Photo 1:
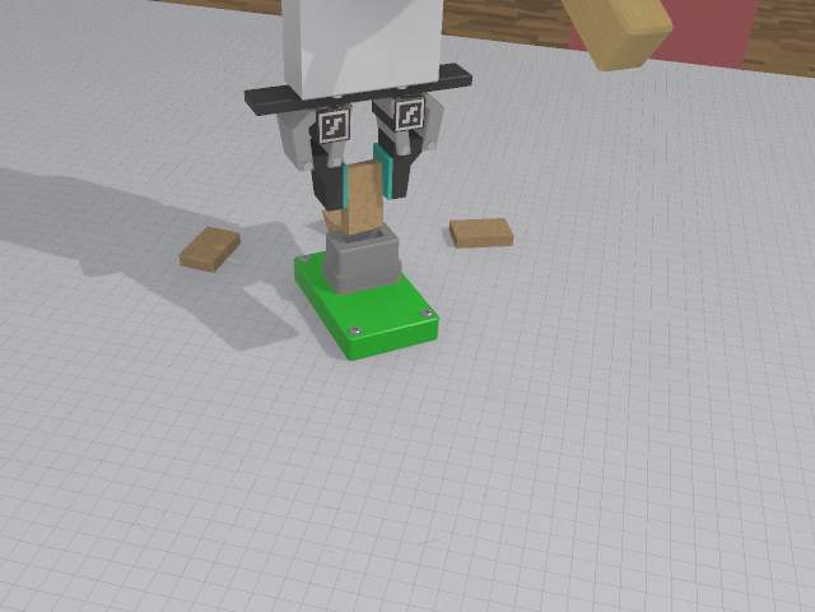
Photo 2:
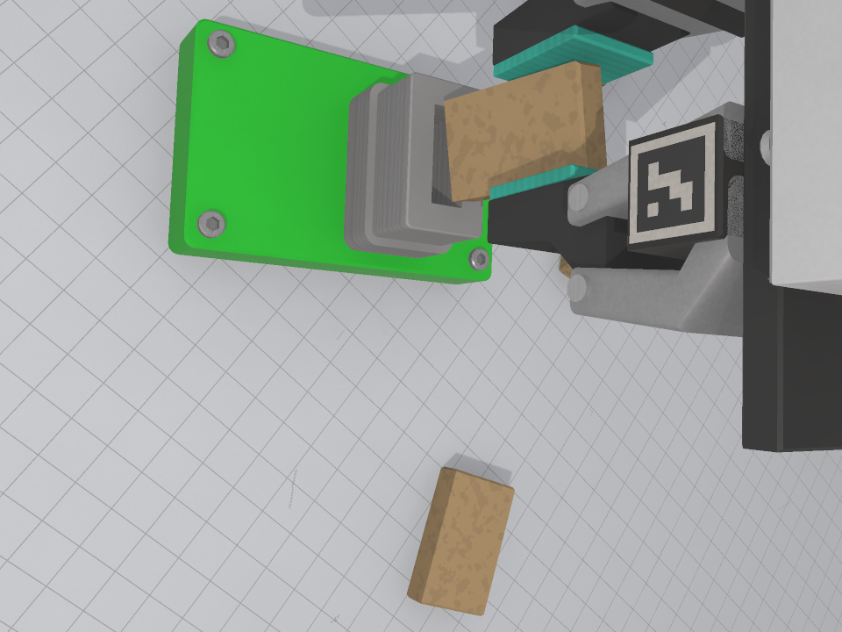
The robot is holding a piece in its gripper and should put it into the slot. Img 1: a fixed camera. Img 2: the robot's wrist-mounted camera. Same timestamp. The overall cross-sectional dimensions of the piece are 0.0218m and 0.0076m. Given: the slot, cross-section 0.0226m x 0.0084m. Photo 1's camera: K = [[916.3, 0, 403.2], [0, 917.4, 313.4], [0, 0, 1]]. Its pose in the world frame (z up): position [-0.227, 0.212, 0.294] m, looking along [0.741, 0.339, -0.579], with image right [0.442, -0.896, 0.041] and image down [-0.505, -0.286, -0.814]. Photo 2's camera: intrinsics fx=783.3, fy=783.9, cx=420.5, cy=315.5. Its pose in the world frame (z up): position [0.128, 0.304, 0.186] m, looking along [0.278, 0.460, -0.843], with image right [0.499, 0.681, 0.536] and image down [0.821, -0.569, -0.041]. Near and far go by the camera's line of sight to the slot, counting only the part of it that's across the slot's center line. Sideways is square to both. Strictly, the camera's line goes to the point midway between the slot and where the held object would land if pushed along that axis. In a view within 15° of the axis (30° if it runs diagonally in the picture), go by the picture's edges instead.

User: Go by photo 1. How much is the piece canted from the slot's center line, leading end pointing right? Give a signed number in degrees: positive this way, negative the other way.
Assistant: +2

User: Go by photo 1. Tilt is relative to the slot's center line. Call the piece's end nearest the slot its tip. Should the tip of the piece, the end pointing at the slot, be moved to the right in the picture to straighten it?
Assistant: No

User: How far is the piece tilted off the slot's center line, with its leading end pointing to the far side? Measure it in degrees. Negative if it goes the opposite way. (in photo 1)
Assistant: -9

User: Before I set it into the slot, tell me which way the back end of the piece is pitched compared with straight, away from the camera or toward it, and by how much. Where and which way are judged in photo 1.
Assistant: Away from the camera by 9°

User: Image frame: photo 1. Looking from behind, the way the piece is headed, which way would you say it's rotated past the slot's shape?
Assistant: Counterclockwise.

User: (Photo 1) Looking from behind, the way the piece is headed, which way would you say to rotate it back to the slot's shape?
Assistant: Clockwise.

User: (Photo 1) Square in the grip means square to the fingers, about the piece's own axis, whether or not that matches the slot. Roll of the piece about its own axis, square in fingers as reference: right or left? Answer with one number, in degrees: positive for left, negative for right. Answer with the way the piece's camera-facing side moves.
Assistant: -10
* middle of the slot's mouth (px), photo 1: (362, 236)
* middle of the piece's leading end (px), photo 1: (362, 229)
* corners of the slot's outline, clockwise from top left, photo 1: (340, 236), (378, 228), (384, 235), (346, 243)
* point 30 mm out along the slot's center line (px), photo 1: (363, 186)
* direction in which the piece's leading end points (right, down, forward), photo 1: [0.01, 0.90, 0.45]
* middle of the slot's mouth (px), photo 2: (448, 156)
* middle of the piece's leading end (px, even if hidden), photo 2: (458, 152)
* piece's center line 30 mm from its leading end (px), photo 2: (566, 127)
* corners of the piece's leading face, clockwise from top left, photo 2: (444, 104), (464, 106), (471, 198), (451, 199)
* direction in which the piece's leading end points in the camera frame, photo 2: [-0.66, 0.01, 0.75]
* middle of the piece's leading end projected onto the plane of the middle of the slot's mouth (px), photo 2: (448, 156)
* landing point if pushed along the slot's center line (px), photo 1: (362, 236)
